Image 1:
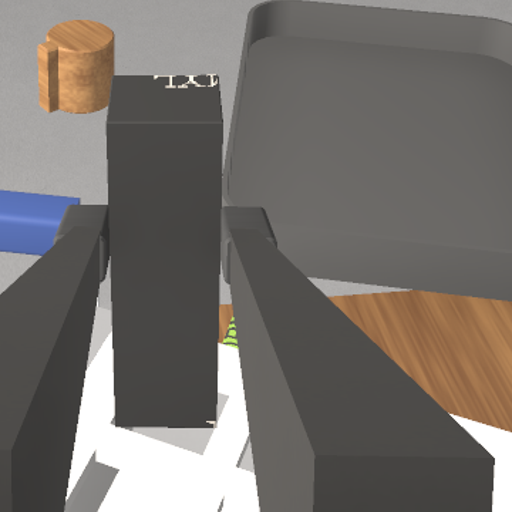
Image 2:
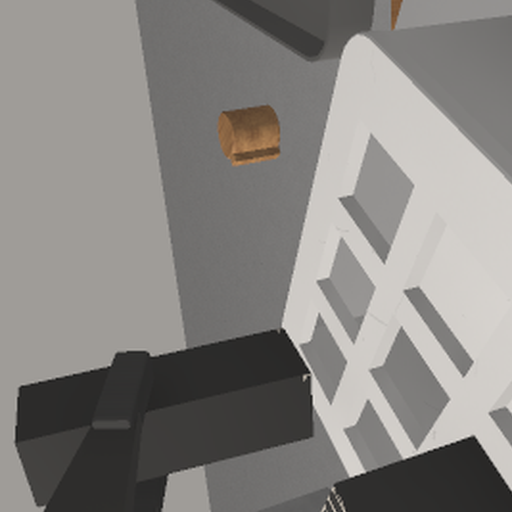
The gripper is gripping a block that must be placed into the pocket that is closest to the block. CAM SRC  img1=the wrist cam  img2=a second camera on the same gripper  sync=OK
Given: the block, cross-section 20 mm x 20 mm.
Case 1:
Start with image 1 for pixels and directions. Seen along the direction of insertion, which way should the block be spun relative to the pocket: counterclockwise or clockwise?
It should be spun clockwise.
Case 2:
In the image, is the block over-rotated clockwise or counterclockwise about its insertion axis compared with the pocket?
counterclockwise
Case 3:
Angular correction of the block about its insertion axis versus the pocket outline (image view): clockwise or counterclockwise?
clockwise
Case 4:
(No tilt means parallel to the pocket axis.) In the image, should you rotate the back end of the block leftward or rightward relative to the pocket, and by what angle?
Rightward, 2.4°
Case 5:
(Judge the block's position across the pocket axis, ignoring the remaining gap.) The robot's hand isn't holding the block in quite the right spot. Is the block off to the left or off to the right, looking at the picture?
It's off to the left.
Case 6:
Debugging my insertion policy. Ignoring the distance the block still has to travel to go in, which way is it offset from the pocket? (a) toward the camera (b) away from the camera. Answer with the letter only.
a
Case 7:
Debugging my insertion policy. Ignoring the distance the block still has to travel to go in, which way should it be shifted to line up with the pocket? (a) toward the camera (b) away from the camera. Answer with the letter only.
b
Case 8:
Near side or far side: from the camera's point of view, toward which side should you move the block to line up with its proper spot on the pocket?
Far side
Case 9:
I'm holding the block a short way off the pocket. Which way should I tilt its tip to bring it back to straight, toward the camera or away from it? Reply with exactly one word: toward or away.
away
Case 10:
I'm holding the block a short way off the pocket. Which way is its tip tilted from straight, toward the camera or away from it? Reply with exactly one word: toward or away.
toward
